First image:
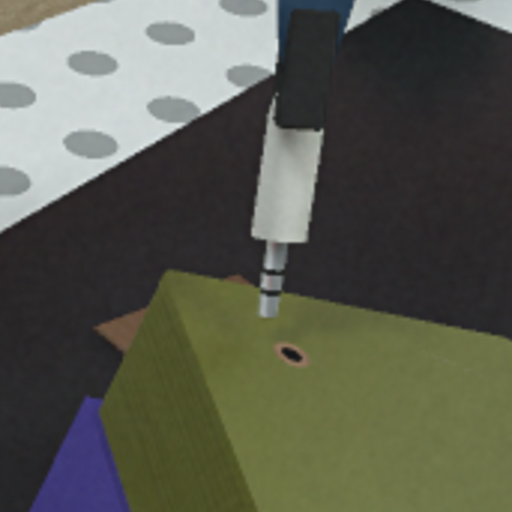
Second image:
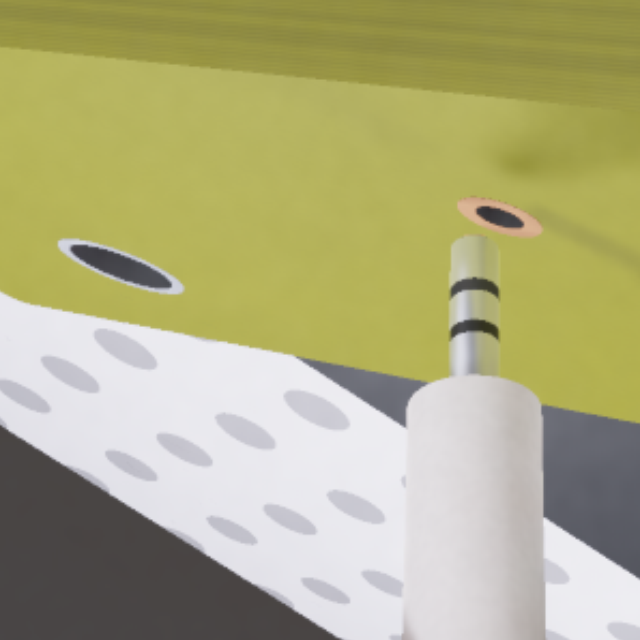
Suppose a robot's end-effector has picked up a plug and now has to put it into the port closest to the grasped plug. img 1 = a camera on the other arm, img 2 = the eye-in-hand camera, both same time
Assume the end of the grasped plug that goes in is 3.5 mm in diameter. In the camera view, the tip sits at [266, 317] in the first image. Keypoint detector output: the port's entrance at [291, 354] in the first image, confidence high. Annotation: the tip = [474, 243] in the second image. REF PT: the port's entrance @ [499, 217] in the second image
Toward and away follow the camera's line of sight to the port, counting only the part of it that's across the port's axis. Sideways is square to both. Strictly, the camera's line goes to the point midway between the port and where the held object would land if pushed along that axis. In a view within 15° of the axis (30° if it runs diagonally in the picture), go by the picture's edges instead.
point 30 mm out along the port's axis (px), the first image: [372, 210]
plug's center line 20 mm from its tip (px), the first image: [283, 201]
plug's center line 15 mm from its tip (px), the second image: [474, 422]
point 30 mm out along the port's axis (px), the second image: [383, 583]
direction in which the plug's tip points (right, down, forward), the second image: [0.00, -0.90, 0.43]
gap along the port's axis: 4.9 mm
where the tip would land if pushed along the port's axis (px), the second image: [494, 182]
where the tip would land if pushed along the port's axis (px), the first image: [254, 340]
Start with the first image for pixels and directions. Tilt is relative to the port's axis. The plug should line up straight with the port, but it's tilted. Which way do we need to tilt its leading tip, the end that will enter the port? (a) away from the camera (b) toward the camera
a
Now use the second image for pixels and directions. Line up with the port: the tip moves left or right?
right
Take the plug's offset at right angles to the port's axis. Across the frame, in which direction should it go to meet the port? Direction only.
right
